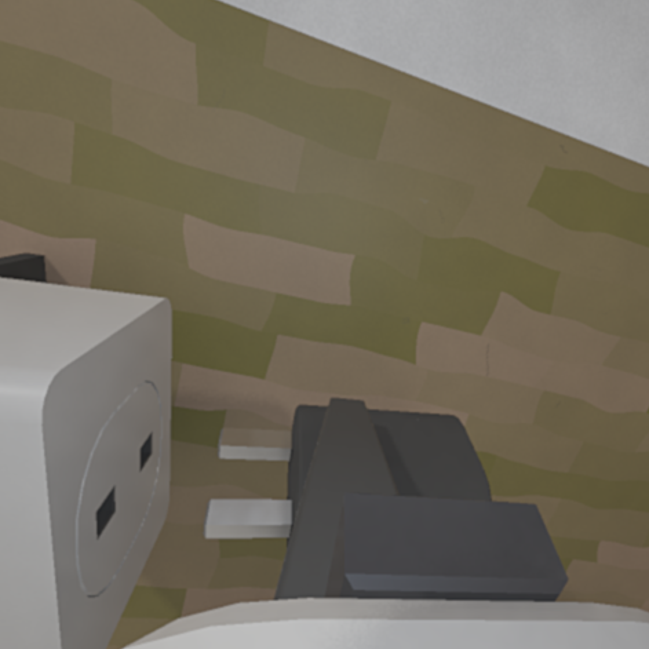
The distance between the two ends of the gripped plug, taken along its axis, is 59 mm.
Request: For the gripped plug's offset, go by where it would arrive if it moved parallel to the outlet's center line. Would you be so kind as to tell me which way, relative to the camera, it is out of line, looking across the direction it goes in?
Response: Away from the camera
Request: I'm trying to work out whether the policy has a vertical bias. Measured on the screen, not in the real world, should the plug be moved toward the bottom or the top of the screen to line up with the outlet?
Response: Bottom
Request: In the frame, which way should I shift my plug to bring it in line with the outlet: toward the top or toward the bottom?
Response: bottom
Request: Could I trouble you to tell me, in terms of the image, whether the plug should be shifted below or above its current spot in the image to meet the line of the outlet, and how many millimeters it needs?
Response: Below, 1 mm
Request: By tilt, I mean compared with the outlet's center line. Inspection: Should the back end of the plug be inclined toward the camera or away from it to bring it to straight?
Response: The back end should be inclined 4° toward the camera.
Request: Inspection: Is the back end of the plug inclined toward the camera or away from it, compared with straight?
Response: The back end is inclined 4° away from the camera.
